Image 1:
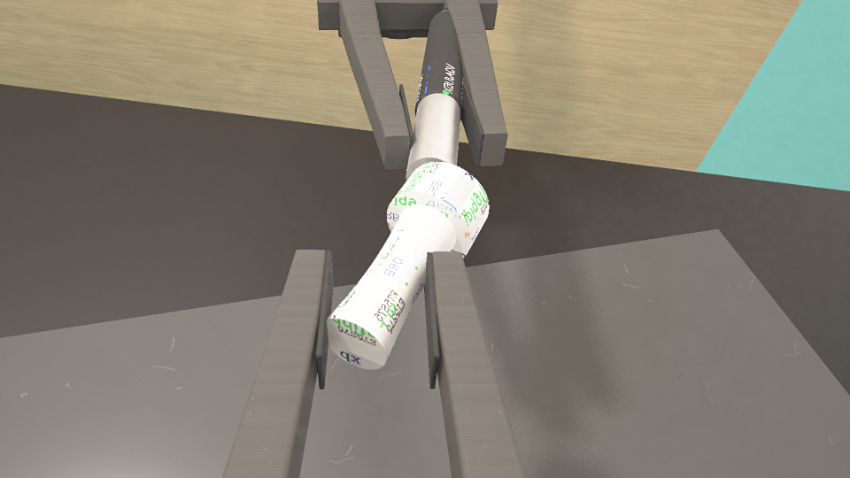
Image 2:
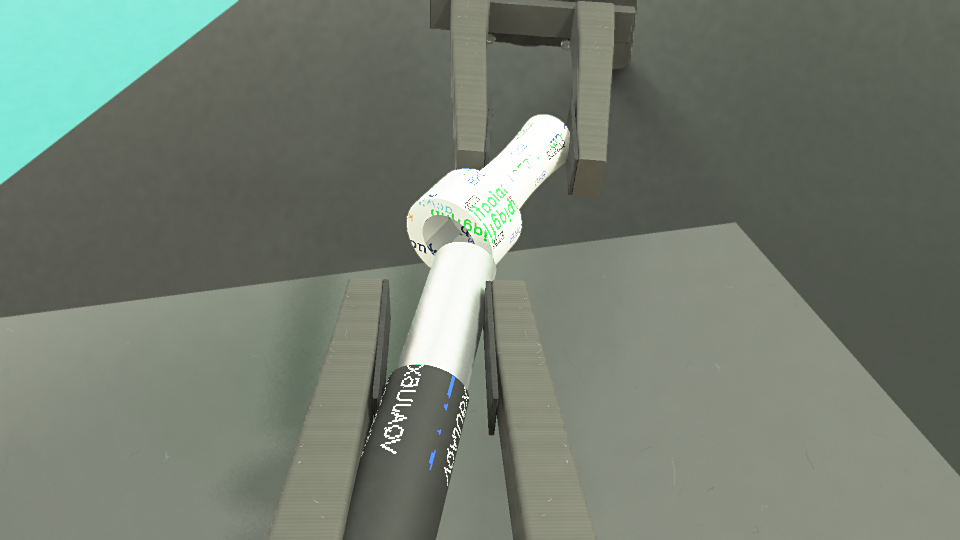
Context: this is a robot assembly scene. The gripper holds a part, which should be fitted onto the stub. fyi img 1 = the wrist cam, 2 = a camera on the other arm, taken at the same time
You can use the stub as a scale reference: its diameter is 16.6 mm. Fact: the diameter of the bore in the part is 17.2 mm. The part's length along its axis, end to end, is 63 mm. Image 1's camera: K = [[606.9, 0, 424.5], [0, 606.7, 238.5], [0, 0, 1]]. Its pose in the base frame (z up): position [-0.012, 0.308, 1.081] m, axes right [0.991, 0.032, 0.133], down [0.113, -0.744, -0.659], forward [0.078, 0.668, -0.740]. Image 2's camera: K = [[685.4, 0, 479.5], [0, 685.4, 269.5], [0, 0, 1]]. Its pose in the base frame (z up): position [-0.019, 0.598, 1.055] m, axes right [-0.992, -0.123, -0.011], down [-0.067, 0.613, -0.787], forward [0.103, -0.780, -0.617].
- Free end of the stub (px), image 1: [430, 178]
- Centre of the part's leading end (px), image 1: [448, 198]
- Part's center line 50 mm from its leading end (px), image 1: [377, 307]
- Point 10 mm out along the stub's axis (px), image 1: [428, 197]
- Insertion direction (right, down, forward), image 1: [0.08, -0.68, 0.73]
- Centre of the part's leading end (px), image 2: [448, 242]
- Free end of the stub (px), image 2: [465, 266]
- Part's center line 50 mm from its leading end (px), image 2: [529, 159]
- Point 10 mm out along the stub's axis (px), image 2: [472, 241]
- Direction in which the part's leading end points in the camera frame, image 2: [-0.49, 0.56, -0.67]
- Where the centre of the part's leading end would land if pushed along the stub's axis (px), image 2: [441, 263]
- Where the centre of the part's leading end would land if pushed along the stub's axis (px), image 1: [449, 181]

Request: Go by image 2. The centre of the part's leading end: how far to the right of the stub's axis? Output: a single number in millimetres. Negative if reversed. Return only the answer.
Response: -6.1

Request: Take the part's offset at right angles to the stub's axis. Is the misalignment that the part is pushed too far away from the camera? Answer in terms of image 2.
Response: Yes

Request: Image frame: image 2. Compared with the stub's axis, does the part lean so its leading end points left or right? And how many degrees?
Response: Left, 19°

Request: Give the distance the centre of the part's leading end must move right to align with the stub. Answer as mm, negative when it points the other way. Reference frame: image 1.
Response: -6.3
